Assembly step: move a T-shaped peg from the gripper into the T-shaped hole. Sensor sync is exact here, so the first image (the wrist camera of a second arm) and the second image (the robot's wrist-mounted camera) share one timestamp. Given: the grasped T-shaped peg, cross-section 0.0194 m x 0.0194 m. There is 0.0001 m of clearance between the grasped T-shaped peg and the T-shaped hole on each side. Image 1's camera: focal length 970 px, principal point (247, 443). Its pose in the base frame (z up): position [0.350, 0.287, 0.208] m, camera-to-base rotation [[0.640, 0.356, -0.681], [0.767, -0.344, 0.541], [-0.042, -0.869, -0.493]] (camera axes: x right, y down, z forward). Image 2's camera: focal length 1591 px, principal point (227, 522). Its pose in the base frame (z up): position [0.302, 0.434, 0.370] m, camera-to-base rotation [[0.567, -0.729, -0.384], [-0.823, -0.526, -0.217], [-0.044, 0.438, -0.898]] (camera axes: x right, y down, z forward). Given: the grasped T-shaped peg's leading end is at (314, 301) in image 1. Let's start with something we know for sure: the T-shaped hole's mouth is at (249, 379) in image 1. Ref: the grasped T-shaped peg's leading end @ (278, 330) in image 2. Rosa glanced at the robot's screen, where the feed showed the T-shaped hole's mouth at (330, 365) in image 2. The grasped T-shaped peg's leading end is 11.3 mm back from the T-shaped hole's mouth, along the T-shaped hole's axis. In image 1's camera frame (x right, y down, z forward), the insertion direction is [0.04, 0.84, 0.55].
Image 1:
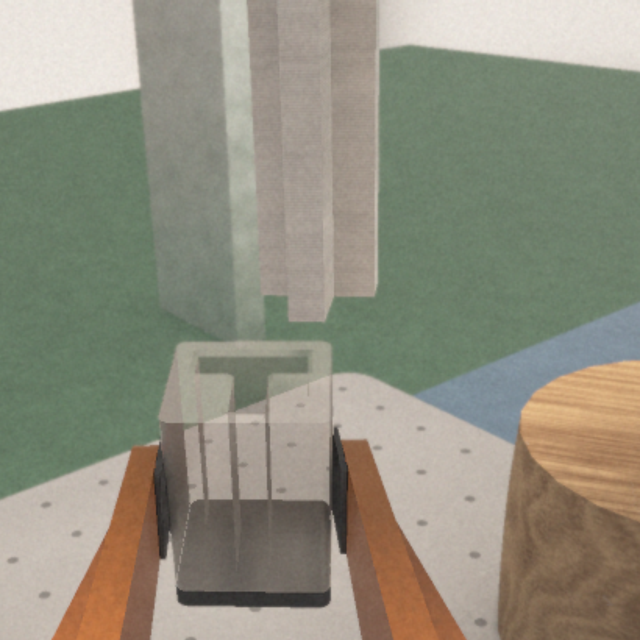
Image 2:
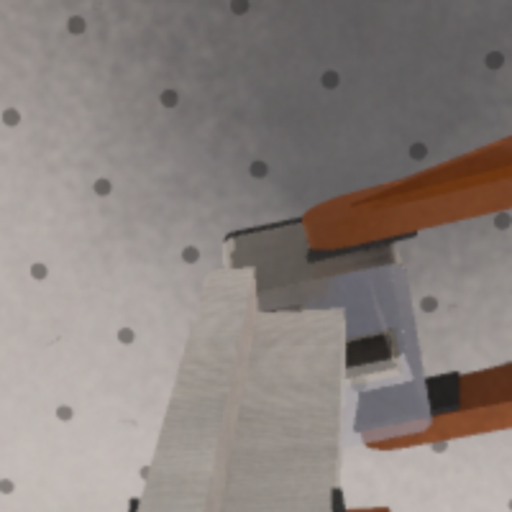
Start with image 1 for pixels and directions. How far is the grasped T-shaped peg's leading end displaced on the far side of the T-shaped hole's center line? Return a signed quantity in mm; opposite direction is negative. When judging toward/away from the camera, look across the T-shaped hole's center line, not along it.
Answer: 6.1
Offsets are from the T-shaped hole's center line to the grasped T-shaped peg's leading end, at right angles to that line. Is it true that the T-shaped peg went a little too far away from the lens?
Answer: Yes
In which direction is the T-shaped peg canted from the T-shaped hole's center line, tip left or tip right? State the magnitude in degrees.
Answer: 1 deg right
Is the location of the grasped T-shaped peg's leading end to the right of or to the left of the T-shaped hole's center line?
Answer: right
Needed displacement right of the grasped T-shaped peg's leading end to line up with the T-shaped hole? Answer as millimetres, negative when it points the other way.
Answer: -11.3
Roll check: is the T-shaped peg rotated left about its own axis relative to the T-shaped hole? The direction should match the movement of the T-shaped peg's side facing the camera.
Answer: yes
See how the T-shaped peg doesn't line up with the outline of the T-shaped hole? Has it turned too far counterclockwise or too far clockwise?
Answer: clockwise
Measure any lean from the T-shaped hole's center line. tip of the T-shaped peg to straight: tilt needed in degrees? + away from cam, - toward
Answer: +6°
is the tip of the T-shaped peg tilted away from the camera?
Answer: no
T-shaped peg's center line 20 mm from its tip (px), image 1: (312, 181)
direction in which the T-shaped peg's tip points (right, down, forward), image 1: [0.05, 0.89, 0.46]
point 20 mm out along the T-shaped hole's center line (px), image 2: (341, 411)
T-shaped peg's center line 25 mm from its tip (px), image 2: (268, 396)
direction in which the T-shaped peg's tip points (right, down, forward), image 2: [0.08, -0.46, 0.89]
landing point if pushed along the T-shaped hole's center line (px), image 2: (275, 307)
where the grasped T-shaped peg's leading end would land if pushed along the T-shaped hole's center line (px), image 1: (314, 360)
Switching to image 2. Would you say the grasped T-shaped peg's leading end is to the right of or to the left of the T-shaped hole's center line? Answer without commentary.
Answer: left
